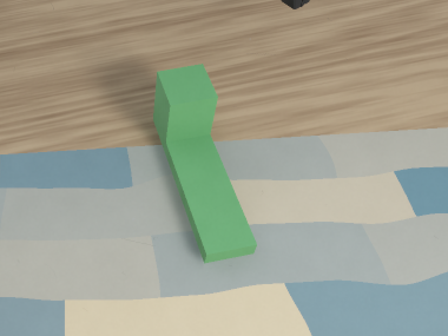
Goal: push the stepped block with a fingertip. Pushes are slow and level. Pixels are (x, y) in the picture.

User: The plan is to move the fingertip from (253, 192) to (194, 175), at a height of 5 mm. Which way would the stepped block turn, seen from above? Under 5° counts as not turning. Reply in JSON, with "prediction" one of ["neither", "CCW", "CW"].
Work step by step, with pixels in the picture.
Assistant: In the picture, it goes mostly left.
The center of mass is at (192, 141). Projected to the push's height, it's at (190, 153).
The push's line passes below the center of mass.
Pushing left, below the center of mass, turns it clockwise.
Answer: {"prediction": "CW"}
